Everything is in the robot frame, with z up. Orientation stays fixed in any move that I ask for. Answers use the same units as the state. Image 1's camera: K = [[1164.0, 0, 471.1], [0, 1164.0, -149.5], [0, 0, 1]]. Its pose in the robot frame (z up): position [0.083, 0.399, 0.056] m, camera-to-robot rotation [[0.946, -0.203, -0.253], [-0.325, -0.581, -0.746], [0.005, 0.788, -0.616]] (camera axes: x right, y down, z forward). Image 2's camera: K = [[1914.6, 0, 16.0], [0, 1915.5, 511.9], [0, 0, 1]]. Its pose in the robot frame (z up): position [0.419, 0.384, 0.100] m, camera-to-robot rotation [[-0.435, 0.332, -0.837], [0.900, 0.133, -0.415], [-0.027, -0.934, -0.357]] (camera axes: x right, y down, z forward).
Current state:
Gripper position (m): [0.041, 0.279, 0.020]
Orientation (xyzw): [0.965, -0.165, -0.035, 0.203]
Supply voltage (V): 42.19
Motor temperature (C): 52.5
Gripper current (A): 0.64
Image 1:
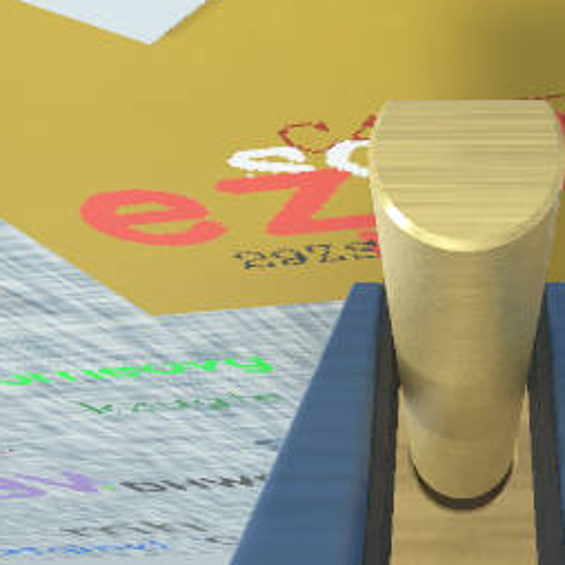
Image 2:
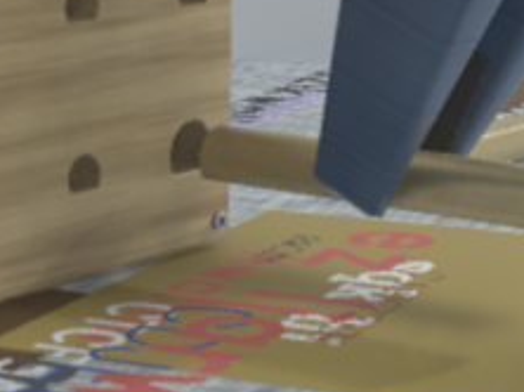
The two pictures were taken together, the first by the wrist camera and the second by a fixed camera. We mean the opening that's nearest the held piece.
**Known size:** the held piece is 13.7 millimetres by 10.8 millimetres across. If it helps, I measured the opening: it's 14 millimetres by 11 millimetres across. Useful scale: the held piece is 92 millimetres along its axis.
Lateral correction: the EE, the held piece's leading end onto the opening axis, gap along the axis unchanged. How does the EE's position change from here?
[0.000, 0.000, 0.000]
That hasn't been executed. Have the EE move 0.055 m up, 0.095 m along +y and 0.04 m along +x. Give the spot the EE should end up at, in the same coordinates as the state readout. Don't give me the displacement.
[0.081, 0.374, 0.075]
